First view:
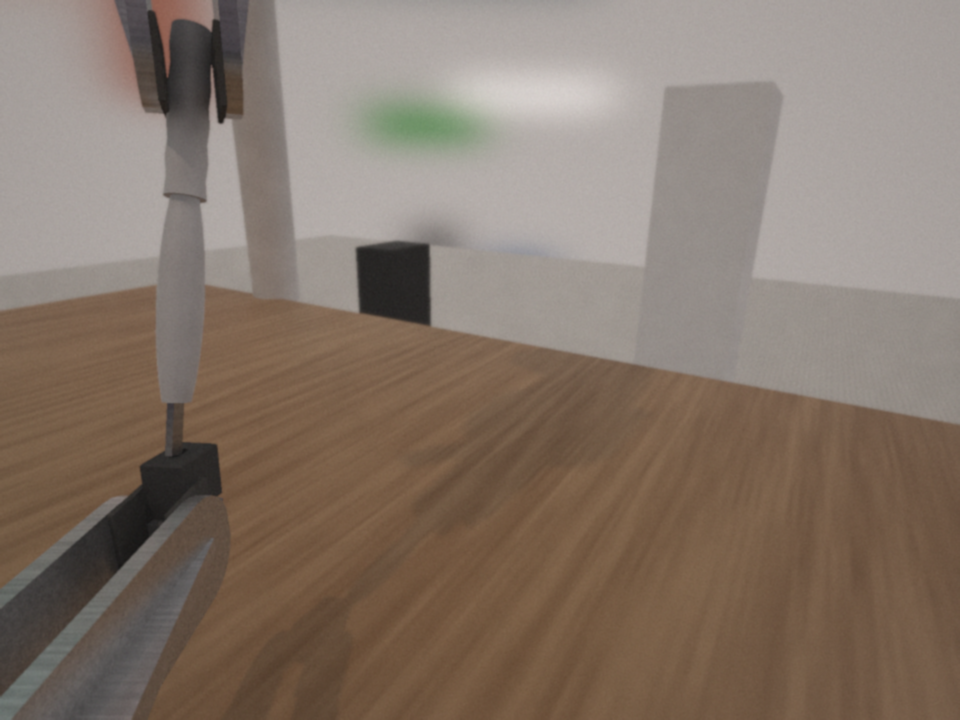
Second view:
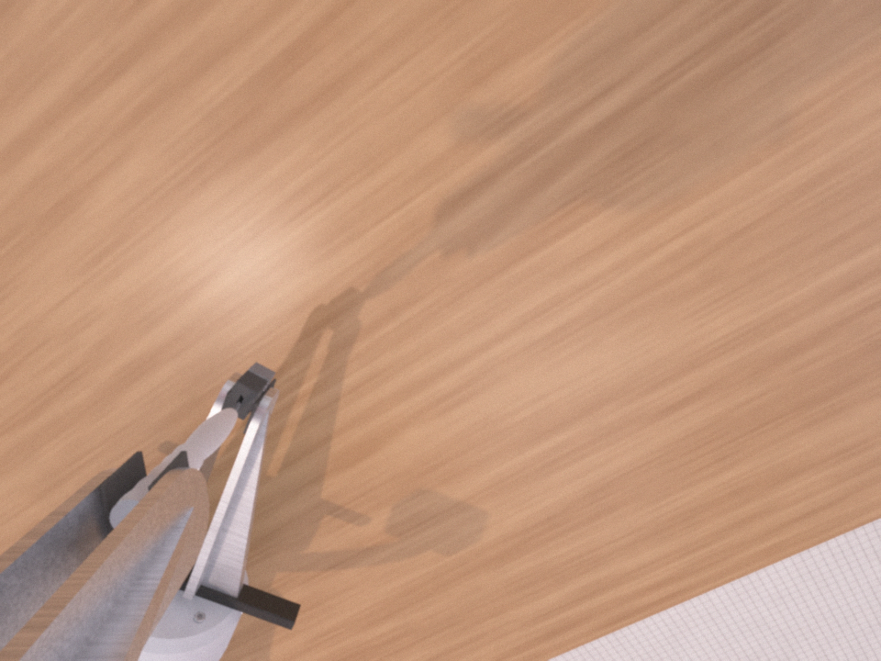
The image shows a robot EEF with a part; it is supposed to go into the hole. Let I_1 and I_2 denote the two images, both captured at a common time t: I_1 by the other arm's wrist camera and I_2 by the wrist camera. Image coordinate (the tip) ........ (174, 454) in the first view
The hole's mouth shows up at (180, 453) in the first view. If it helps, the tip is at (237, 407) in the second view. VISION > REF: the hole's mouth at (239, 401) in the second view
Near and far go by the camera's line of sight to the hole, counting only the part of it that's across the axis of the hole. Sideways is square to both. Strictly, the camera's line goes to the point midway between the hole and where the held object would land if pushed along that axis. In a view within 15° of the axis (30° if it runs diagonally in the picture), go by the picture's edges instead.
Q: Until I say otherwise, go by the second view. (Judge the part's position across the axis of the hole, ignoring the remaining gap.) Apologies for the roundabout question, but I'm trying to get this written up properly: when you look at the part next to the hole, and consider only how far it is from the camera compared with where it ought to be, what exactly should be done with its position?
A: Move it closer to the camera
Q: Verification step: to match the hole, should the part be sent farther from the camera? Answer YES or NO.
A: NO
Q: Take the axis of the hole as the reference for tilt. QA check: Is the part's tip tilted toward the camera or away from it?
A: The tip is tilted 12° away from the camera.
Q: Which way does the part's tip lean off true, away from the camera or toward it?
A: Away
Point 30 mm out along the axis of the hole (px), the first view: (164, 316)
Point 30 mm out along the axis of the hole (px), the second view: (206, 438)
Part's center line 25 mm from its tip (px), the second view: (218, 426)
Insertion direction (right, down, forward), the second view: [-0.01, -0.27, 0.96]
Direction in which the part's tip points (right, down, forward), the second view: [-0.14, -0.11, 0.98]
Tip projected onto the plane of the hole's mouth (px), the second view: (237, 406)
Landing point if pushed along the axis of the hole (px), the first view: (174, 457)
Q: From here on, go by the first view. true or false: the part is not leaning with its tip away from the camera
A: true
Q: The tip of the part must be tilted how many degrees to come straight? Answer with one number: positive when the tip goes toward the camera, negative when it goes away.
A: -9°
